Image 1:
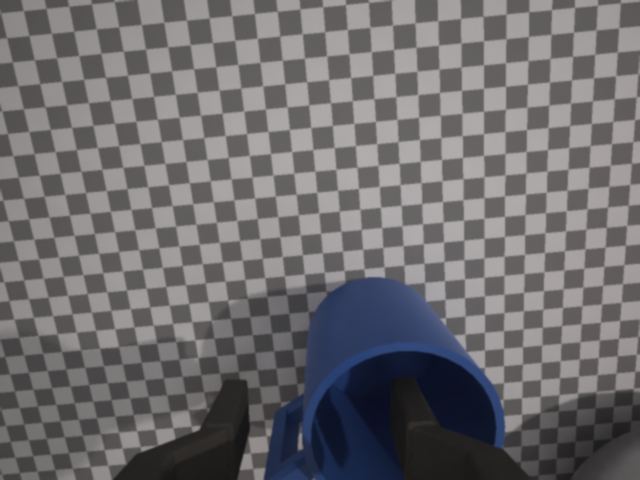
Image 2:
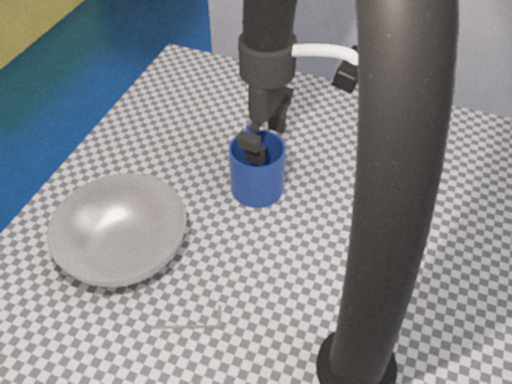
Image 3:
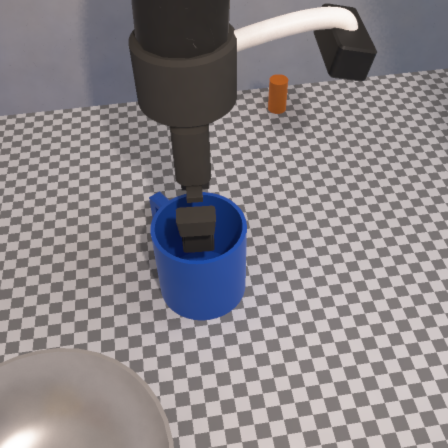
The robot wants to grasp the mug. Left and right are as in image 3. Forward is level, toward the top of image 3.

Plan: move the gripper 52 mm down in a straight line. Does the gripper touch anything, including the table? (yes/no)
yes
